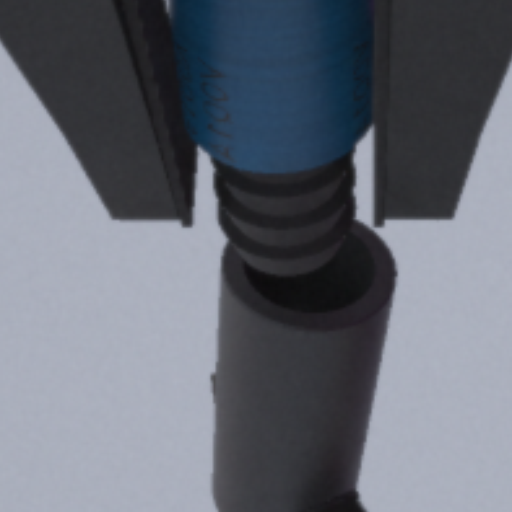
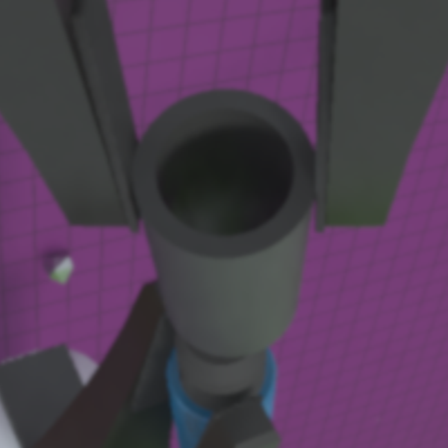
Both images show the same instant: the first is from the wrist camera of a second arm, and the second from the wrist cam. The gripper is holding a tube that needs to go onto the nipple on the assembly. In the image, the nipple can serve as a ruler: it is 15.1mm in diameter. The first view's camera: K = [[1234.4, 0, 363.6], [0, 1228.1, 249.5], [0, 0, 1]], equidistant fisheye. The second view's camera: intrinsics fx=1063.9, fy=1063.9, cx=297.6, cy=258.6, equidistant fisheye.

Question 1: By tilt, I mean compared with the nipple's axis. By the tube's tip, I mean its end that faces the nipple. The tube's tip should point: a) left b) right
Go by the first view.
a

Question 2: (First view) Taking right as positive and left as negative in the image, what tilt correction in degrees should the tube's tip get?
-7°

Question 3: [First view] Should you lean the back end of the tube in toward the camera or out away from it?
away

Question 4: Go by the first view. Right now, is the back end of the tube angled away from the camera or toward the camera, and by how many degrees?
Toward the camera, 4 degrees

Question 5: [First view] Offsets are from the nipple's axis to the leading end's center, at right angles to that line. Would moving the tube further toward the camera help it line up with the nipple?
Yes

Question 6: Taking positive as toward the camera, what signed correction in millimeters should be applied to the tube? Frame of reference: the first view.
+2.6 mm
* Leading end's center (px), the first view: (309, 264)
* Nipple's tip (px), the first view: (288, 234)
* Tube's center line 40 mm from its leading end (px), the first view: (286, 463)
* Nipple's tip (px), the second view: (221, 330)
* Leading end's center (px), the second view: (231, 291)
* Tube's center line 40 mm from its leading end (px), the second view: (225, 192)
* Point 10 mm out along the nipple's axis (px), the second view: (220, 305)
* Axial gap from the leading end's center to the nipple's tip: 8.3 mm
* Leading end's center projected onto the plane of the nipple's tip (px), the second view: (231, 313)
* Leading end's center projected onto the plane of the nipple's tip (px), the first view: (307, 216)

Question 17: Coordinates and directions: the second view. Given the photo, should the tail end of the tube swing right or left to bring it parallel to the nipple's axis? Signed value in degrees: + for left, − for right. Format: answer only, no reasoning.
-1

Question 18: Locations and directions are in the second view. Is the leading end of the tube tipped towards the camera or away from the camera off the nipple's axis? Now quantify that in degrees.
Away, 8°

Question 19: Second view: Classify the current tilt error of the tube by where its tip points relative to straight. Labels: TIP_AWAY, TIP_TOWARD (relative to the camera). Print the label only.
TIP_AWAY

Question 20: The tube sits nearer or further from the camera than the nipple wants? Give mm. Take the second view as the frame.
Further, 3.0 mm.

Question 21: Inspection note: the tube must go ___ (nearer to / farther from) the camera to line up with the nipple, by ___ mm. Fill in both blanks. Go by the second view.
Nearer to, 3.0 mm
